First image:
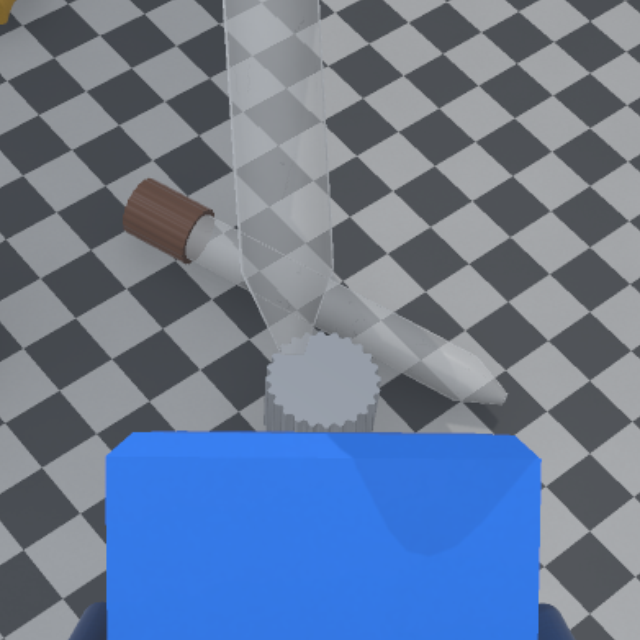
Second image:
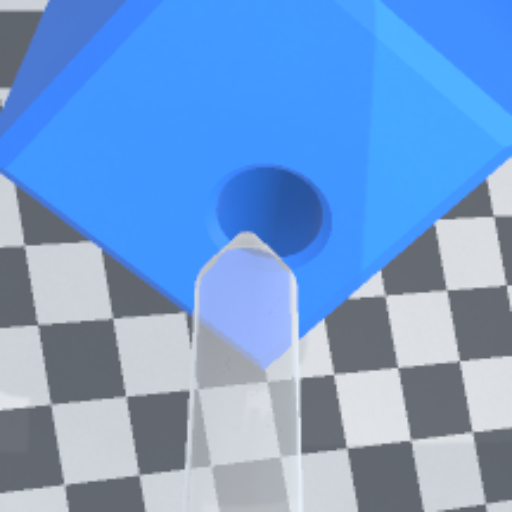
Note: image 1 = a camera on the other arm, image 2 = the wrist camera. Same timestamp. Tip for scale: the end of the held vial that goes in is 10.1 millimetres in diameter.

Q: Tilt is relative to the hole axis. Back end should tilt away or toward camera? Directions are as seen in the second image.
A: away
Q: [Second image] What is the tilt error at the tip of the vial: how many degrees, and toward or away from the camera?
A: 3° away from the camera
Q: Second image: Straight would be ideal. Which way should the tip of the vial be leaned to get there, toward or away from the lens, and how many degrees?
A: Toward the lens, 3°
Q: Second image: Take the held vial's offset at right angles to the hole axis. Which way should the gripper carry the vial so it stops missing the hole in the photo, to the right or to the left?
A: It should carry it to the right.
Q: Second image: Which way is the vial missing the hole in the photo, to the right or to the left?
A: It's missing it to the left.
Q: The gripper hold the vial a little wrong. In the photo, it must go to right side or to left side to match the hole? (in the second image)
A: Right side
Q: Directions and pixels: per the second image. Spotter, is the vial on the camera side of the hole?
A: Yes
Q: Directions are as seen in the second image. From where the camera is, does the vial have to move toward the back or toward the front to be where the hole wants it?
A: back
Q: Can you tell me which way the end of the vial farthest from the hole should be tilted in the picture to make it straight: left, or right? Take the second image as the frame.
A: Left
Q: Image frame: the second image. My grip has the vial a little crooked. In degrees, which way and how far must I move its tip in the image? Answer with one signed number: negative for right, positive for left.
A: -6°
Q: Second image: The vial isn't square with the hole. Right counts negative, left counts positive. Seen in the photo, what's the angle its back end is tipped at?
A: -6°
